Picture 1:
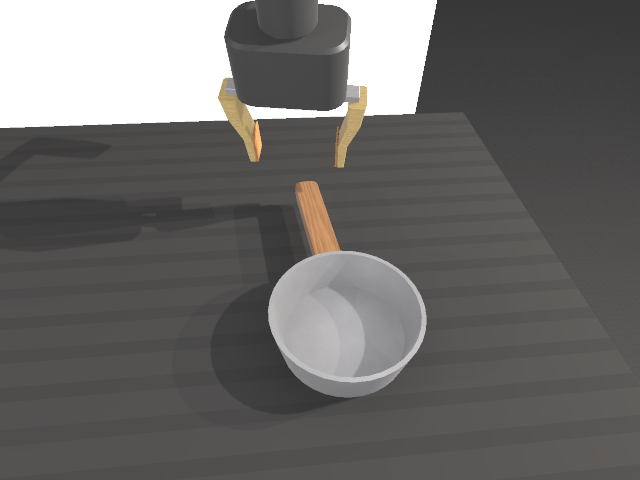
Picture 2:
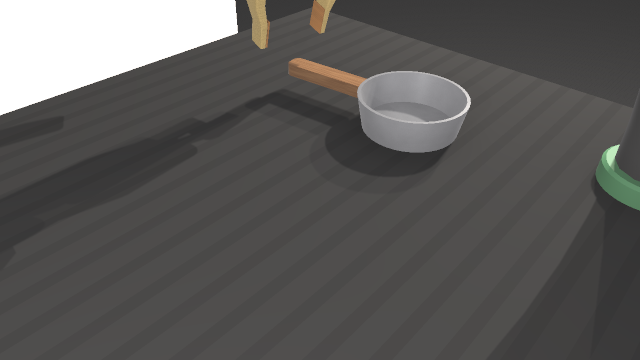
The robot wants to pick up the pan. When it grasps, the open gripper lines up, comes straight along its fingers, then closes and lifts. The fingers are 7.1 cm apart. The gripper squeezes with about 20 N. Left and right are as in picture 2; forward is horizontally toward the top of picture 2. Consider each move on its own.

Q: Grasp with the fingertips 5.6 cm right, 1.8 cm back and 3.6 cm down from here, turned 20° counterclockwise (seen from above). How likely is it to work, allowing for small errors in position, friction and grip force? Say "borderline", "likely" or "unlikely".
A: borderline

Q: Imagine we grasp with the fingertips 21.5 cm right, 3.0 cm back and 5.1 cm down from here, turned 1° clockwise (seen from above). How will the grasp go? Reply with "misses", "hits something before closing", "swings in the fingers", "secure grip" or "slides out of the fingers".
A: hits something before closing

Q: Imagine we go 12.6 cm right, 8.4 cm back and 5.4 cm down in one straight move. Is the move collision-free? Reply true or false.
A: false
